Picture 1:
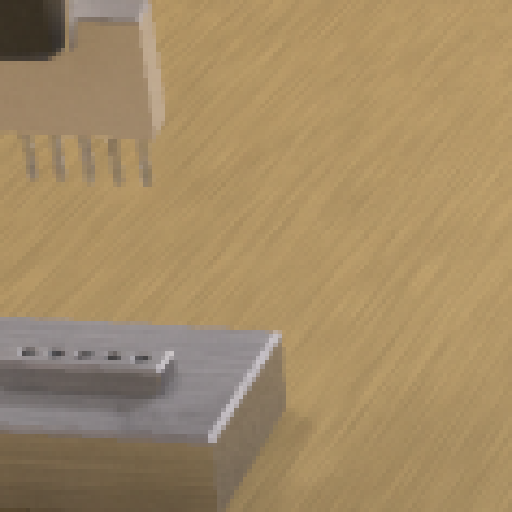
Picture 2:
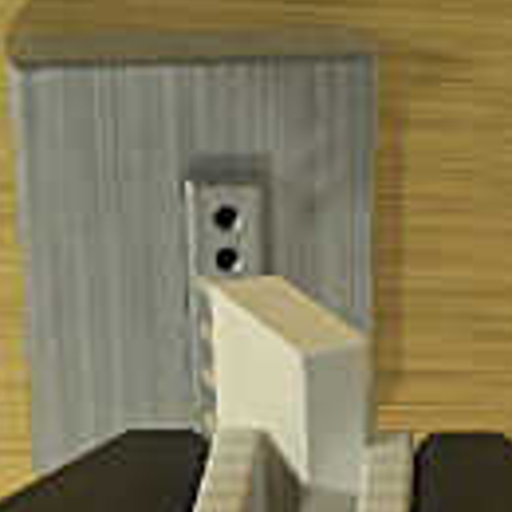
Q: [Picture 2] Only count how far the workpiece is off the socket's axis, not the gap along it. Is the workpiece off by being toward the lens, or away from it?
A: Toward the lens, 1.7 mm.
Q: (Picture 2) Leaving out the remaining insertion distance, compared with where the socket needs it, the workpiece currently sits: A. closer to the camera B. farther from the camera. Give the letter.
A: A
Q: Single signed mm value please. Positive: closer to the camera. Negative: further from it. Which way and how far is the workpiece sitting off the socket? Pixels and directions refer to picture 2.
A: 1.7
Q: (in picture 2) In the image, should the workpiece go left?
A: No
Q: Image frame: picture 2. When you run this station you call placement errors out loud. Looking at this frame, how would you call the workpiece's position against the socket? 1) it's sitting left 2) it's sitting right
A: 1
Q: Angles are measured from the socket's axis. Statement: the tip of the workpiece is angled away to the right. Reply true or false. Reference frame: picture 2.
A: false
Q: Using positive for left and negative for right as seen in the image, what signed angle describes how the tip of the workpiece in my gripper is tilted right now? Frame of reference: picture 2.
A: 13°
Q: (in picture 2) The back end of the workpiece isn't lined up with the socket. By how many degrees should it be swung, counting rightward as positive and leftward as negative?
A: -13°
